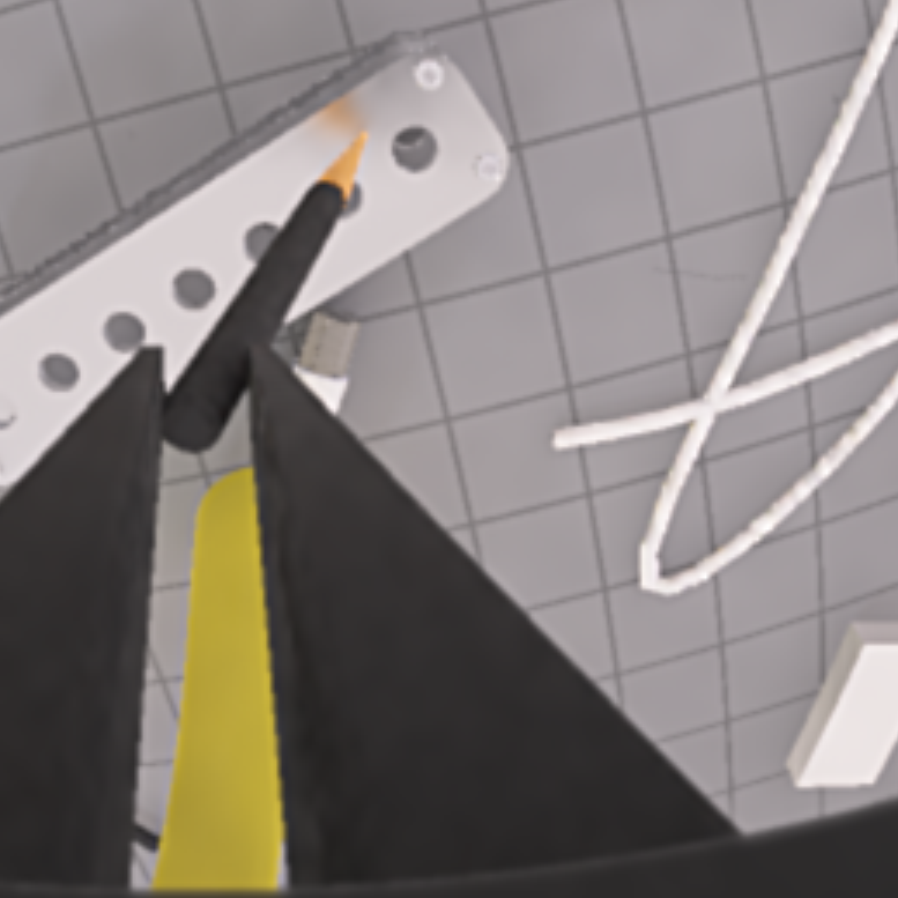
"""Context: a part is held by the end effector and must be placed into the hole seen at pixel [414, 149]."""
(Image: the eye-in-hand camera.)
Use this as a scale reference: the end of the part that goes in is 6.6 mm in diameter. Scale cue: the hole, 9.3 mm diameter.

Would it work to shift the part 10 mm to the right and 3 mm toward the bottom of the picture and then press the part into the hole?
No. Tilt the part's rear end 9 deg to the right and 3 deg toward the top of the picture, pivoting on its tip. Then make that move, and push it straight in.
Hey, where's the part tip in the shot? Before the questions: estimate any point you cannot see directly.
(364, 135)
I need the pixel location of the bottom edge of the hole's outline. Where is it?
(414, 172)
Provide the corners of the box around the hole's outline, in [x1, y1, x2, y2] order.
[391, 126, 438, 172]
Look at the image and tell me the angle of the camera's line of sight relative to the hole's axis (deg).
12
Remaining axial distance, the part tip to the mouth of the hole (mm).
Unclear from nearly end-on: roughly 0 to 13 mm. A look from the side would settle it.
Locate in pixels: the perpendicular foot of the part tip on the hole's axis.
(415, 149)
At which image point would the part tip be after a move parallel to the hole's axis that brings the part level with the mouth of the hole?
(364, 135)
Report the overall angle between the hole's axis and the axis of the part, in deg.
10
